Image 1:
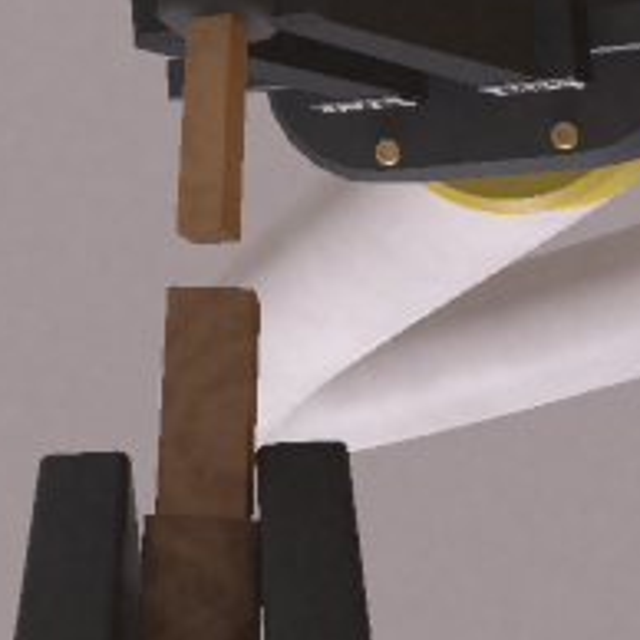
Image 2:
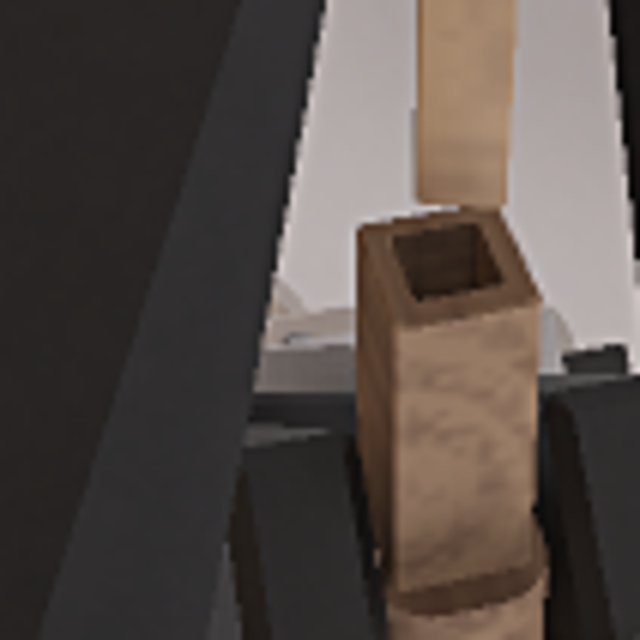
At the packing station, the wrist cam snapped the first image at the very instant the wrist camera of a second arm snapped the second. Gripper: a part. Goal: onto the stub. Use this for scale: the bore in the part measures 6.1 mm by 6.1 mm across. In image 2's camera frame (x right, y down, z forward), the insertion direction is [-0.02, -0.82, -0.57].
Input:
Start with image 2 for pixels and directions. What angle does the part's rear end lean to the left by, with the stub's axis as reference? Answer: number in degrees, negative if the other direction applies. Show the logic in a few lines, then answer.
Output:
Leading end at [446, 260]
30 mm back along its center line: [442, 570]
If it were straight, that would be at [436, 556]
The difference has a component of 6.8 px to the right
At about 14.0 px/mm, that's 6.8 / 14.0 = 0.5 mm
Its rear end leans asin(0.5 / 30) = 1° that way, so its leading end points to the left
So: -1

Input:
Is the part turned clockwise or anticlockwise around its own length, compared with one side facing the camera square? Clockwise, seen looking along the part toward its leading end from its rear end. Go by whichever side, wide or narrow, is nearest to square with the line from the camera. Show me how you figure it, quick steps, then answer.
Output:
Across its leading end, its midline runs from [372, 274] to [520, 246]
Square to the camera, that would run from [369, 258] to [524, 262]
So it's rolled about 18° clockwise
So: clockwise

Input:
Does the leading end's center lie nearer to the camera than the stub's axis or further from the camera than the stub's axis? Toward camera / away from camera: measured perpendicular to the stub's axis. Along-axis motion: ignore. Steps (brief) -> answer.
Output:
Image 2: leading end at [446, 260], stub at [460, 173]
Image 1: leading end at [215, 294], stub at [208, 237]
Let g be the gap along the axis, d the offset away from image 2's camera, and s the offset to the right in image 2
s ≈ -0.7 mm
In image 2 it looks 5.6 mm out along the axis: 0.72 g - 0.69 d = 5.6
In image 1 it looks 6.5 mm out along the axis: 0.97 g - 0.23 d + 0.11 s = 6.5
Solving: g = 6.5 mm, d = -1.4 mm
So: nearer

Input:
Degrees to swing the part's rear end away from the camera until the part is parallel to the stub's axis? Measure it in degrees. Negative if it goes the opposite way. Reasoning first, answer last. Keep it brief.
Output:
Leading end at [446, 260]
30 mm back along its center line: [442, 570]
If it were straight, that would be at [436, 556]
The difference has a component of 13.5 px nearer to the camera
At about 11.75 px/mm, that's 13.5 / 11.75 = 1.1 mm
Its rear end leans asin(1.1 / 30) = 2° that way, so its leading end points further from the camera
So: 2

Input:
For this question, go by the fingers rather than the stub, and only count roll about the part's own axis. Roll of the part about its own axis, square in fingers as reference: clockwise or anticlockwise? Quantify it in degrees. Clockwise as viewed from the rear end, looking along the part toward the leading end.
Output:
anticlockwise, 3°

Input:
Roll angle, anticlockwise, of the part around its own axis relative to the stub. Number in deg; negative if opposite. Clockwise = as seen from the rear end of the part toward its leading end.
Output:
-19

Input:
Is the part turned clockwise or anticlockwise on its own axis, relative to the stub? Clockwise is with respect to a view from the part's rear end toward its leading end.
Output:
clockwise

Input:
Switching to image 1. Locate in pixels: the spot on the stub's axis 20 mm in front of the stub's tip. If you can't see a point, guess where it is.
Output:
[199, 411]

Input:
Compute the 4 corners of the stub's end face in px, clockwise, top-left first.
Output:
[174, 232], [220, 228], [241, 241], [195, 245]

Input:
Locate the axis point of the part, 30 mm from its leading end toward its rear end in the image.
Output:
[202, 567]

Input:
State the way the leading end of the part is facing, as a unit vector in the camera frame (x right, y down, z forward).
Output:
[0.04, -0.96, 0.29]

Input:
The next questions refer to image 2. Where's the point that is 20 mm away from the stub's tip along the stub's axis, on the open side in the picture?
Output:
[452, 388]

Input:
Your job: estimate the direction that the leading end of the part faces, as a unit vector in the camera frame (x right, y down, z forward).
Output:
[-0.03, -0.85, -0.53]

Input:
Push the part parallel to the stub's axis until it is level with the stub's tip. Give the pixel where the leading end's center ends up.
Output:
[449, 186]

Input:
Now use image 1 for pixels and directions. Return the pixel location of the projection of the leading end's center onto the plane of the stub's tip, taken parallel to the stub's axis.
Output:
[217, 239]

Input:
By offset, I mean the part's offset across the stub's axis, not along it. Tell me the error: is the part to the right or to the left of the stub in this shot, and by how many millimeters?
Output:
To the right, 1.1 millimeters
